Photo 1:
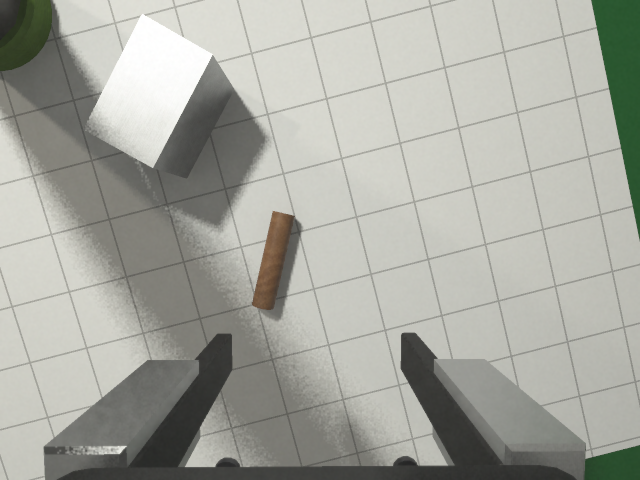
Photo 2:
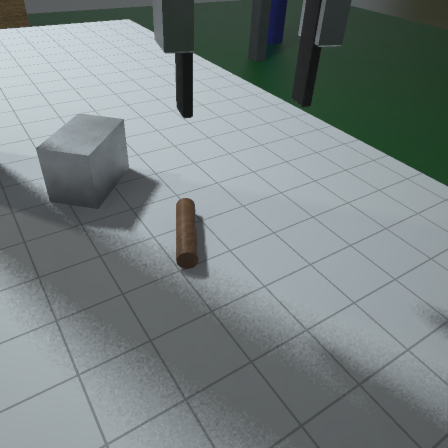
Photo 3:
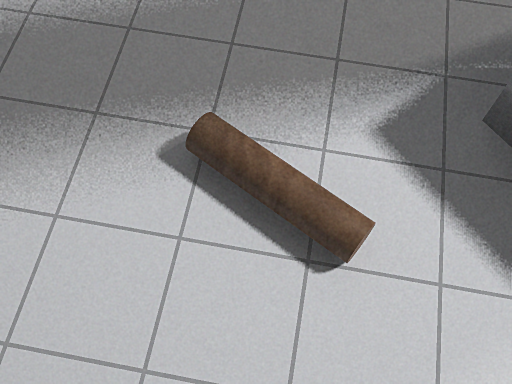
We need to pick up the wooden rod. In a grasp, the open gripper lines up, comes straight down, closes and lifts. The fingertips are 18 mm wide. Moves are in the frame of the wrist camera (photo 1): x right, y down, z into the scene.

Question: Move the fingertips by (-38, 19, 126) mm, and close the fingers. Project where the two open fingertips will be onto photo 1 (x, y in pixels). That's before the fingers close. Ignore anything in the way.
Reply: (226, 324) and (319, 324)

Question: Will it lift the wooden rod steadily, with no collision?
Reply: No.
